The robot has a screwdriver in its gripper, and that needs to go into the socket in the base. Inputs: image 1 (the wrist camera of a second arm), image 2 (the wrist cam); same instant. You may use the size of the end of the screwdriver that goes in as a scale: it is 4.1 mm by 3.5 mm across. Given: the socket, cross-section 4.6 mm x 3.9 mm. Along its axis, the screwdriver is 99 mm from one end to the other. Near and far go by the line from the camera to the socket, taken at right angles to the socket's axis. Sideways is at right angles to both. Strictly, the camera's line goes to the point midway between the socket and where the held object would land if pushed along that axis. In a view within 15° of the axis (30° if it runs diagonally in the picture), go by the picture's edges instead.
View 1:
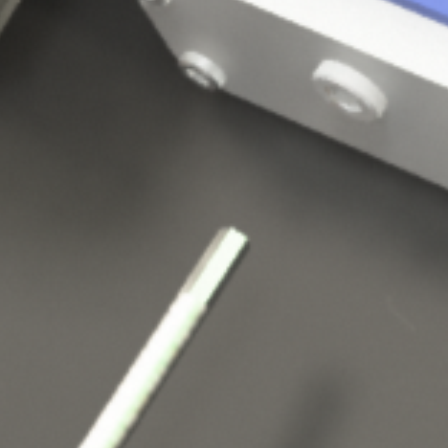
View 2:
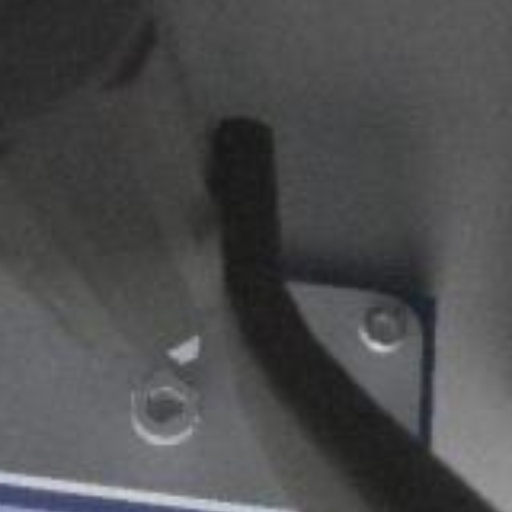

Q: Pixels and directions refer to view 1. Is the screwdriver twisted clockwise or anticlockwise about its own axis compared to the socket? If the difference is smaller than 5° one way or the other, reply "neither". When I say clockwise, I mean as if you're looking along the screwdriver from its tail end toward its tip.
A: neither
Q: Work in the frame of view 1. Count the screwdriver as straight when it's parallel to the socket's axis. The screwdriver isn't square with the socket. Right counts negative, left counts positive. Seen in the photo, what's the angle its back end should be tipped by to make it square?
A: 2.4°
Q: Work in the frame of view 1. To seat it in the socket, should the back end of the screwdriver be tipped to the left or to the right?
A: left
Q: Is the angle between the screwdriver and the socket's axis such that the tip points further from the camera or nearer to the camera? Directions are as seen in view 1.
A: further
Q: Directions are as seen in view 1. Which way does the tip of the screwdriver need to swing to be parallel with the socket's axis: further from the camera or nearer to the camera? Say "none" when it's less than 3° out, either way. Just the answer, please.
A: nearer
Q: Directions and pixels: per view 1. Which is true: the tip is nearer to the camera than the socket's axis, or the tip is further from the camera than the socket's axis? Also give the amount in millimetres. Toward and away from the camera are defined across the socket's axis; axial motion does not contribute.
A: 2.8 mm further
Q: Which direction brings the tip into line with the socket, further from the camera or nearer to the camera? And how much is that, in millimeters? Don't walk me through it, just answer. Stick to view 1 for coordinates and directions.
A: 2.8 mm nearer
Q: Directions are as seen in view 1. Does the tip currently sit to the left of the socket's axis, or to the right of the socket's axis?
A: left
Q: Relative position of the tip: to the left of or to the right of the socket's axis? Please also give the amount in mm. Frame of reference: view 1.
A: 1.0 mm left
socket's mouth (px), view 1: (343, 100)
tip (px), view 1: (236, 236)
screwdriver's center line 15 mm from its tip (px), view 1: (171, 338)
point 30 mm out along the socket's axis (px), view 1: (202, 300)
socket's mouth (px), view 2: (164, 405)
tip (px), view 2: (183, 347)
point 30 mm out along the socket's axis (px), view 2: (161, 335)
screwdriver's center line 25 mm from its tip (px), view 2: (154, 294)
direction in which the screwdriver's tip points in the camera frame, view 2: [0.14, 0.39, 0.91]
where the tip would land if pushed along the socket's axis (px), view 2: (183, 393)
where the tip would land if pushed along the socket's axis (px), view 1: (332, 101)
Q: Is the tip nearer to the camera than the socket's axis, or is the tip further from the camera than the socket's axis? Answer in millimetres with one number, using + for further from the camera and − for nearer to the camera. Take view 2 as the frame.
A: 1.5
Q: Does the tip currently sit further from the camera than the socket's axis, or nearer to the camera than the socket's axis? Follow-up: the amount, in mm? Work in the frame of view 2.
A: 1.5 mm further
